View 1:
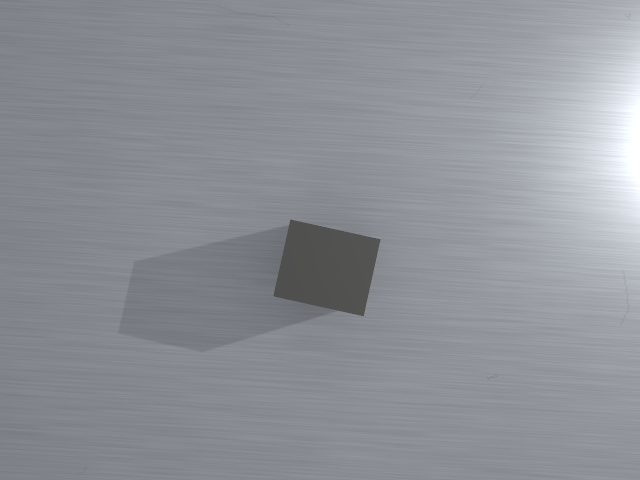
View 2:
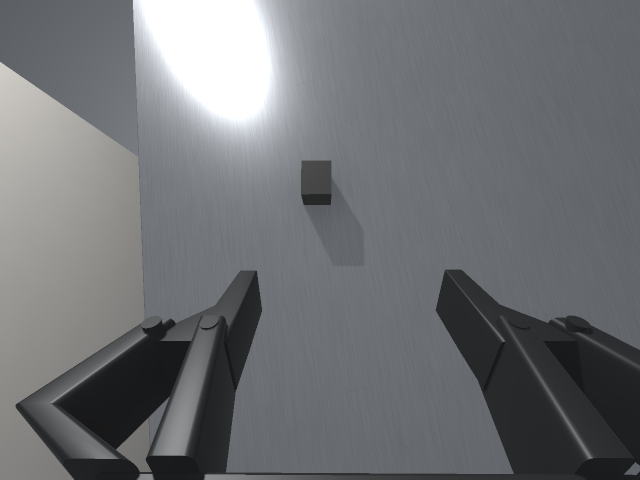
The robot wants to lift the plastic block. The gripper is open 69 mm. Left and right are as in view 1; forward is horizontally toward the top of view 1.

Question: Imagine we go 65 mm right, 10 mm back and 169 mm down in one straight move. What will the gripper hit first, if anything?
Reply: The table
